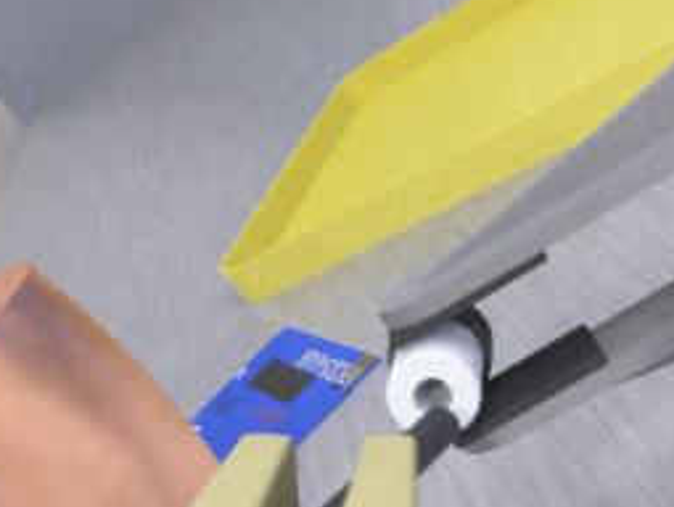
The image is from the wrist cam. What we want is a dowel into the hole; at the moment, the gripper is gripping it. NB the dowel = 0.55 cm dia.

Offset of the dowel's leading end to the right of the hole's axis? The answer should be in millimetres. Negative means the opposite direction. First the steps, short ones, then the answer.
Tip at [442, 424], hole at [432, 396]
Gap along the axis ≈ 10.8 mm
Pushed straight in, it lands at [446, 397]
Its miss has a component of 14.0 px to the right
Scale that way ≈ 7.04 px/mm
Offset = 14.0 / 7.04 = 2.0 mm
=> +2.0
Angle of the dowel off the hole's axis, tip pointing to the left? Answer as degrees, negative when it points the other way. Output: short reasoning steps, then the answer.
Tip at [442, 424]
10 mm back along its center line: [415, 450]
If it were straight, that would be at [438, 452]
The difference has a component of 23.0 px to the left
At about 7.81 px/mm, that's 23.0 / 7.81 = 2.9 mm
Its rear end leans asin(2.9 / 10) = 17° that way, so its tip points to the right
=> -17
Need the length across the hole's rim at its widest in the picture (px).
40 px
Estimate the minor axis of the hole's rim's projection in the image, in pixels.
38 px
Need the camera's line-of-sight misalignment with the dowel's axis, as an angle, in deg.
29 degrees
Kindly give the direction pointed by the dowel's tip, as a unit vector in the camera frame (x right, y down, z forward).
[0.30, -0.36, 0.88]
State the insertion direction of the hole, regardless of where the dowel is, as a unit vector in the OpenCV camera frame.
[0.01, -0.38, 0.92]
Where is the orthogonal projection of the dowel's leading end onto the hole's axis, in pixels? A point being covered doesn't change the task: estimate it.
[427, 423]
